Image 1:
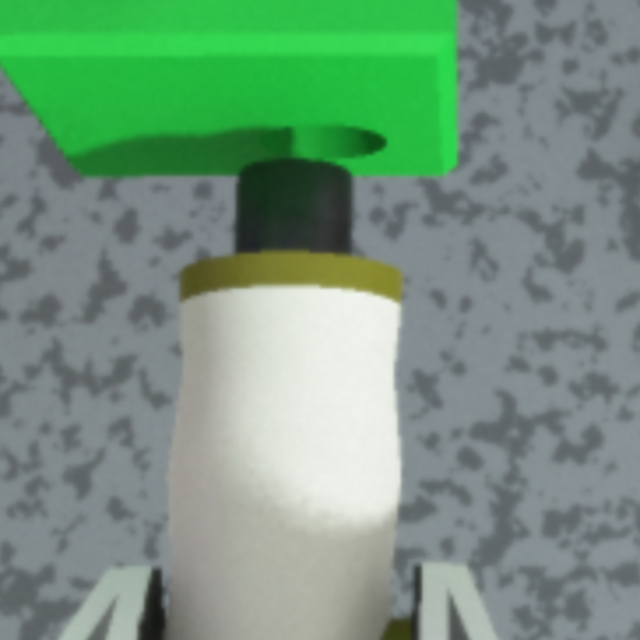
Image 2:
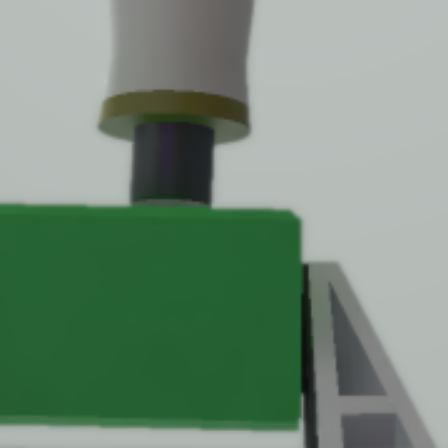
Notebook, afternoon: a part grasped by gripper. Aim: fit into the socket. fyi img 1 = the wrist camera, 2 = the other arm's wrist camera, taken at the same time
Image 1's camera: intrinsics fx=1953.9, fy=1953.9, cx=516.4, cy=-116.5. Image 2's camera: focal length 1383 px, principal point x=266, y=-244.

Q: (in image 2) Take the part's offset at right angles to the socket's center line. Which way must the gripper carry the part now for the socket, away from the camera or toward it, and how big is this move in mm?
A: Away from the camera, 1.8 mm.
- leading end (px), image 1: x=295, y=172
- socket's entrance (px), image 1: x=322, y=142
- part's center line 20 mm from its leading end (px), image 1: x=287, y=419
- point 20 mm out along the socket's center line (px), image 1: x=315, y=380
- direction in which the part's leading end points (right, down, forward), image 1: [-0.01, -0.92, 0.39]
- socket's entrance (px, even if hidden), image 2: x=194, y=239
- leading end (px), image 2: x=170, y=206
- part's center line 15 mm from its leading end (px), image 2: x=177, y=77
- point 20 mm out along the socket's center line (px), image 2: x=201, y=68
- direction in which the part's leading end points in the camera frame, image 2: [-0.02, 0.89, -0.46]
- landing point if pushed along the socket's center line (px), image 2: x=168, y=236
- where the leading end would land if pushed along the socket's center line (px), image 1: x=296, y=133
